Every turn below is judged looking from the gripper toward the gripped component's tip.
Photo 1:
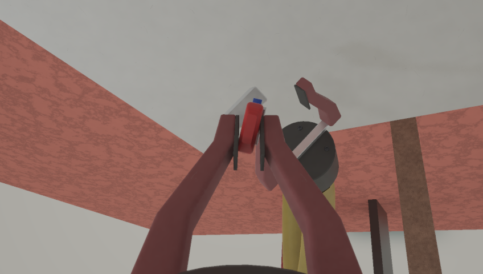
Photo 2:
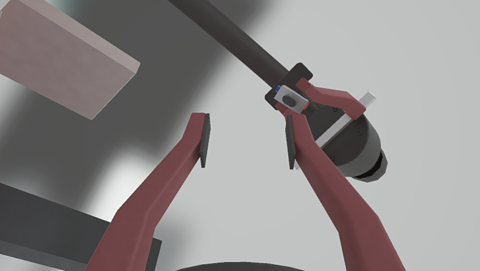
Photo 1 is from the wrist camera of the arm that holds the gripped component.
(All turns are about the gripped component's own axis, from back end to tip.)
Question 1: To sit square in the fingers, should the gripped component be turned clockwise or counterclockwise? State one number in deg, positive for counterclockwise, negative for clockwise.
12
